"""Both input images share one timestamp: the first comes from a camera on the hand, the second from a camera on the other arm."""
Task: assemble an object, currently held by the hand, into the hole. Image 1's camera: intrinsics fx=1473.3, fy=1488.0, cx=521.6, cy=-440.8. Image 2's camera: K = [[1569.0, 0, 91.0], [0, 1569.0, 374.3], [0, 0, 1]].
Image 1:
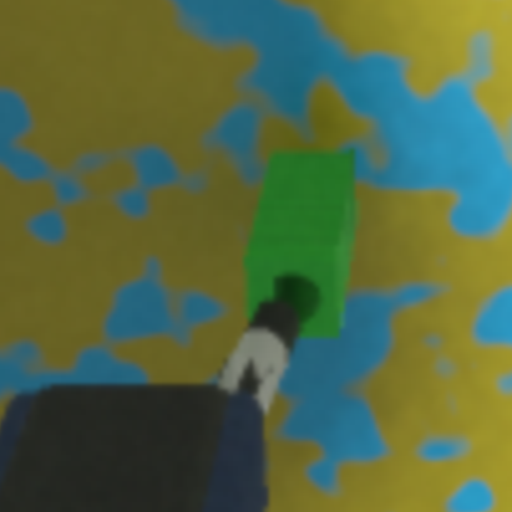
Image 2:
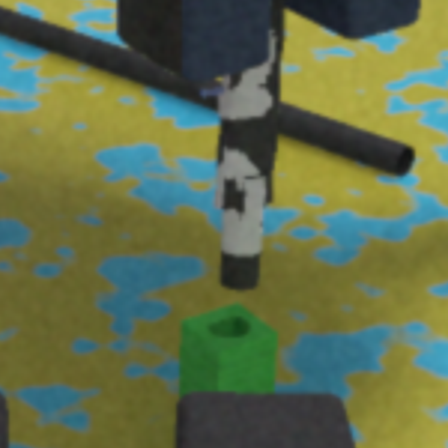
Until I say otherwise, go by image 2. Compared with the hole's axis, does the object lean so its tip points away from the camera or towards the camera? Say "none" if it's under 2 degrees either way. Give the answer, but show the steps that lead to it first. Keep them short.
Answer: If it were straight, the object would be seen about 60° from end-on
It's seen about 71° from end-on
Its tail end leans 71 - 60 = 11° away from the camera, so its tip points towards the camera
Answer: Towards
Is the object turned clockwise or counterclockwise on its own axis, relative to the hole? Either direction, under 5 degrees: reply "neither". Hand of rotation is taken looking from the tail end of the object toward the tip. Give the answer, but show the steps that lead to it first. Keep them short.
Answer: Across its tip, its midline runs from (222, 287) to (254, 281)
Matched to the hole, that would run from (222, 287) to (254, 281)
So it's rolled about 0°
Answer: neither
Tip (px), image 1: (275, 322)
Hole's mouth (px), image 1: (292, 298)
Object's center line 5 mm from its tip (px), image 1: (254, 368)
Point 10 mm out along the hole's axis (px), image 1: (271, 404)
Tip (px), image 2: (238, 284)
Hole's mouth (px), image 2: (228, 326)
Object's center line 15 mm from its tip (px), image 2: (248, 133)
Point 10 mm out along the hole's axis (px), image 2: (232, 236)
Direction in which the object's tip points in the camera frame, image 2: [-0.02, 0.92, 0.39]
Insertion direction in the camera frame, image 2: [0.01, 0.84, 0.54]
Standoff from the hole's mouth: 4.1 mm
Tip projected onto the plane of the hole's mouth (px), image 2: (237, 320)
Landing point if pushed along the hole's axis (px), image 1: (284, 282)
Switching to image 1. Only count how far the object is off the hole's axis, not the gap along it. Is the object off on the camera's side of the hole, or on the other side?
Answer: the camera's side
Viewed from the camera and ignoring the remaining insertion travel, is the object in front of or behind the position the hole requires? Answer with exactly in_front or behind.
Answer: in_front
